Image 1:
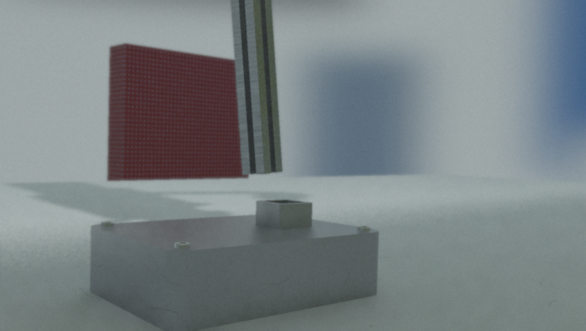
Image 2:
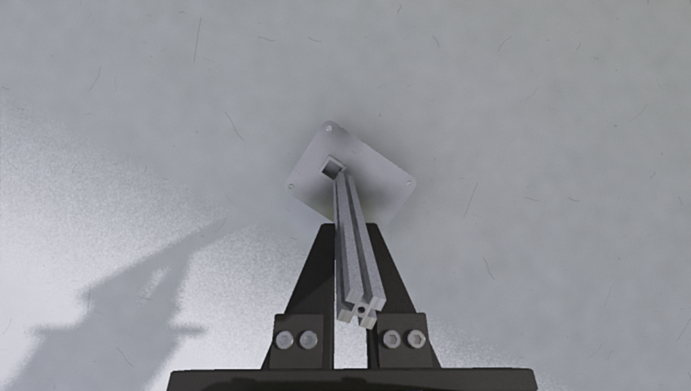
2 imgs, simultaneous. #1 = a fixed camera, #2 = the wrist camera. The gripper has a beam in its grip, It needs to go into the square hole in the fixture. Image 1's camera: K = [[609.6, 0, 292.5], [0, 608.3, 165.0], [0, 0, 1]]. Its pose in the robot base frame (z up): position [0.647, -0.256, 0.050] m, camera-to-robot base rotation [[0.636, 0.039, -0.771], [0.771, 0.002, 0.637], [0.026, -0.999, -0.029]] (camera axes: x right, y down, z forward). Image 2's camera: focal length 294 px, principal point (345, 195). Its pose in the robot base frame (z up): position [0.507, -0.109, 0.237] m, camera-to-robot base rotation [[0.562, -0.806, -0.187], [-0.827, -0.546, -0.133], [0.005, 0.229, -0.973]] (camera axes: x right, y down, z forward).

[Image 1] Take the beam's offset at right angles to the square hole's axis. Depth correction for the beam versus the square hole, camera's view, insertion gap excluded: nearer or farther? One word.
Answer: farther
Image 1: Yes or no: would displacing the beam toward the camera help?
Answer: No
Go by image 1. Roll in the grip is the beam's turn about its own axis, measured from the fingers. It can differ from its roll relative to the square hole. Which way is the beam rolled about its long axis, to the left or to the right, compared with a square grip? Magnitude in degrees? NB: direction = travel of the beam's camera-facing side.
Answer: Left, 22°
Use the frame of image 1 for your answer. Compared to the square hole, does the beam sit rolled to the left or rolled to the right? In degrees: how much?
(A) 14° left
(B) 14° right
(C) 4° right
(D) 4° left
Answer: B
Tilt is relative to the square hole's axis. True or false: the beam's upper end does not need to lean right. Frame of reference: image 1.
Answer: false
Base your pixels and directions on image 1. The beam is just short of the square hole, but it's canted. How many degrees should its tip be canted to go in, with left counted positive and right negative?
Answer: +5°
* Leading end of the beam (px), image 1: (262, 173)
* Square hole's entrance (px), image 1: (284, 201)
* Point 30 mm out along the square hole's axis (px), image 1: (286, 118)
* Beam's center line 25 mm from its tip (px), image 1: (257, 101)
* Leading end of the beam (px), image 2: (342, 180)
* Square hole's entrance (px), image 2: (331, 170)
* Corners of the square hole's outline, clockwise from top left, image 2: (329, 159), (342, 168), (334, 180), (321, 172)
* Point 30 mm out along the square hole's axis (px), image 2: (329, 177)
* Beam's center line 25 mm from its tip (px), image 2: (344, 191)
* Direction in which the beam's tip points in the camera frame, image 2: [-0.05, -0.31, 0.95]
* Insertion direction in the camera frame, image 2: [-0.01, -0.23, 0.97]
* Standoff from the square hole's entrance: 10.3 mm
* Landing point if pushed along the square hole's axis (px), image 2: (342, 178)
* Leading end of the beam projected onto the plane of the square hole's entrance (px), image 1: (261, 202)
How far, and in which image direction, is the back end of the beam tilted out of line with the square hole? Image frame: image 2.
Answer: 2° to the right
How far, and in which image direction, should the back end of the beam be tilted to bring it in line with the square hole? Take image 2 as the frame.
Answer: 2° to the left
